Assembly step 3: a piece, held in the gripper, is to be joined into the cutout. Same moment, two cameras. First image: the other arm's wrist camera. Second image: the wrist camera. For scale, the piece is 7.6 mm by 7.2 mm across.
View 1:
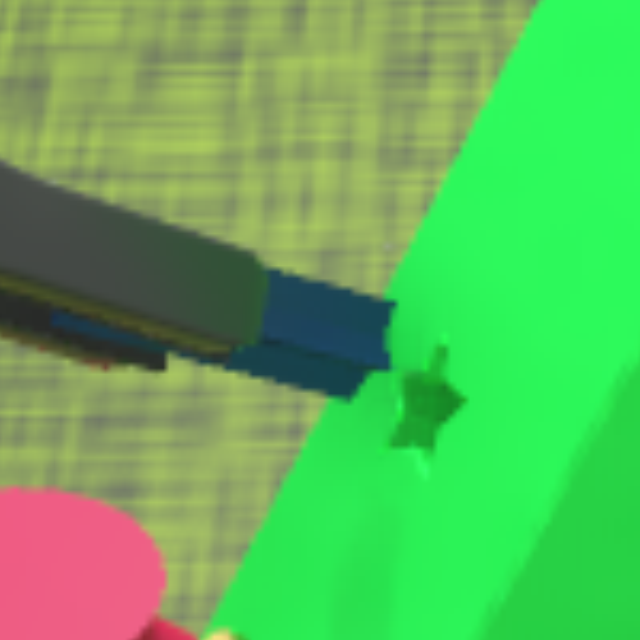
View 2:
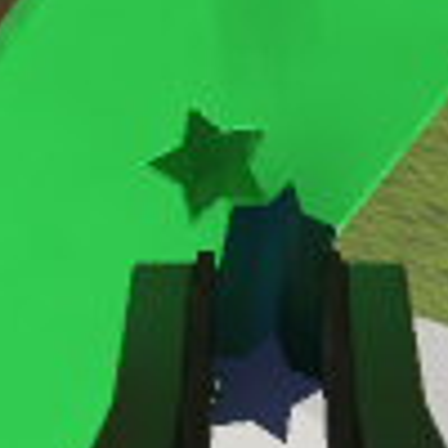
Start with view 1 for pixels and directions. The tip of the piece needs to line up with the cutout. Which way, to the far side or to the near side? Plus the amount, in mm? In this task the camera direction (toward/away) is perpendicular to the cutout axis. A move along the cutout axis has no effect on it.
Near side, 5.7 mm
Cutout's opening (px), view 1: (422, 407)
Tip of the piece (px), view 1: (365, 344)
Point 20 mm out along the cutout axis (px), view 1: (171, 335)
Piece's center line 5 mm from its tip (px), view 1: (306, 328)
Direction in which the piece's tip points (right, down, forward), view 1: [0.75, 0.12, 0.66]
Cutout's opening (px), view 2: (212, 165)
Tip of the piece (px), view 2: (279, 230)
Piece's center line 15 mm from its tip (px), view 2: (268, 322)
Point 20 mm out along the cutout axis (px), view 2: (200, 290)
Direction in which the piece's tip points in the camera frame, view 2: [0.05, -0.24, 0.97]
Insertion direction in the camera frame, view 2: [0.01, -0.27, 0.96]
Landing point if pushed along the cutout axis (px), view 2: (279, 219)
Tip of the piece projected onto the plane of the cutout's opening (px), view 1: (389, 351)
